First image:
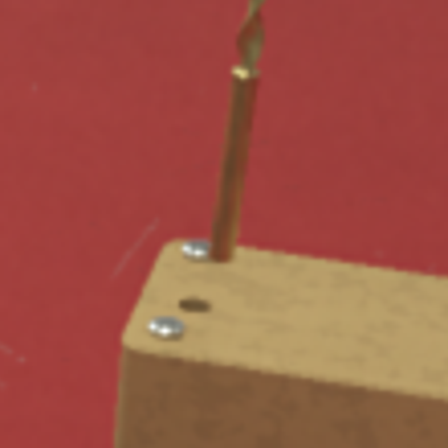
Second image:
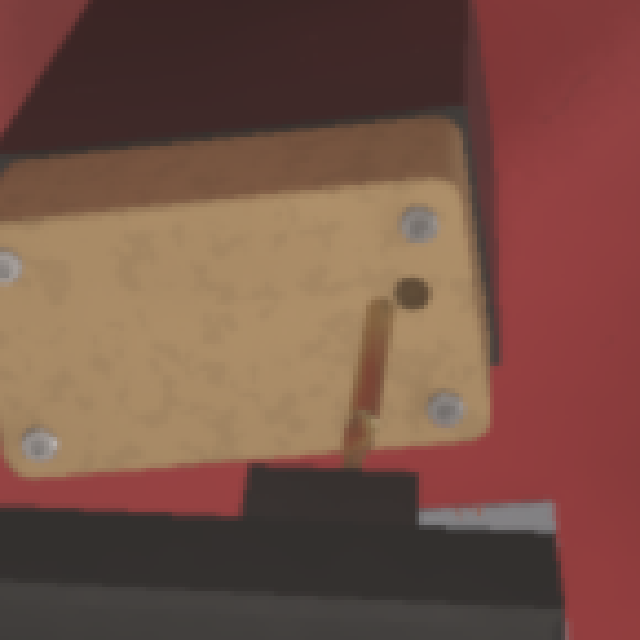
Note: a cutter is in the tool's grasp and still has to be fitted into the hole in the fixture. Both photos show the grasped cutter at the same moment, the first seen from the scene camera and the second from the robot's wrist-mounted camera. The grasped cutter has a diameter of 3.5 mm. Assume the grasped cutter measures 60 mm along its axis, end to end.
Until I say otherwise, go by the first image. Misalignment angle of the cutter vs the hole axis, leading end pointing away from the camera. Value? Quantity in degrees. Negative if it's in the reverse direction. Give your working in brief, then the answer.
If it were straight, the cutter would be seen about 65° from end-on
It's seen about 66° from end-on
Its tail end leans 66 - 65 = 1° farther from the camera, so its leading end points closer to the camera
Answer: -1

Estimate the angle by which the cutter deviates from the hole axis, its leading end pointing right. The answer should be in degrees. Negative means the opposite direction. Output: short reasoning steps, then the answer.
Leading end at [220, 259]
30 mm back along its center line: [249, 46]
If it were straight, that would be at [240, 46]
The difference has a component of 8.8 px right
At about 7.82 px/mm, that's 8.8 / 7.82 = 1.1 mm
Its tail end leans asin(1.1 / 30) = 2° that way, so its leading end points left
Answer: -2

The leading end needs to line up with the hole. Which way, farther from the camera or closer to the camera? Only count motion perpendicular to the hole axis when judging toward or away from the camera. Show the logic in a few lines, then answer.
The first image: leading end at [220, 259], hole at [195, 305]
The second image: leading end at [381, 308], hole at [412, 293]
Let g be the gap along the axis, d the offset away from the first image's camera, and s the offset to the right in the first image
s ≈ 2.8 mm
In the first image it looks 6.4 mm out along the axis: 0.9 g + 0.43 d = 6.4
In the second image it looks 2.0 mm out along the axis: 0.44 g + 0.85 d + 0.29 s = 2.0
Solving: g = 8.6 mm, d = -3.0 mm
Answer: Farther

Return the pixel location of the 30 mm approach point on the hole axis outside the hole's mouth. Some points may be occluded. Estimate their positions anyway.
[214, 96]

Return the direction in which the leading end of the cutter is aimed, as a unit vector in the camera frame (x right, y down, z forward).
[-0.08, 0.91, 0.41]

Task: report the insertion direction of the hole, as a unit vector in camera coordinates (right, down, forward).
[-0.05, 0.91, 0.41]

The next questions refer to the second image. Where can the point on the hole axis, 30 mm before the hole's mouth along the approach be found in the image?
[404, 416]

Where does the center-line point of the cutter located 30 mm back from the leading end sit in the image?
[358, 442]

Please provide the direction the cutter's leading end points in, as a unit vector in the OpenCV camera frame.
[0.13, -0.26, 0.96]

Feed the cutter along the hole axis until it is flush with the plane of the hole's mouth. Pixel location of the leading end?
[384, 277]

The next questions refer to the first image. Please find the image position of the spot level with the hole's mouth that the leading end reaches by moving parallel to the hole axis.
[215, 317]
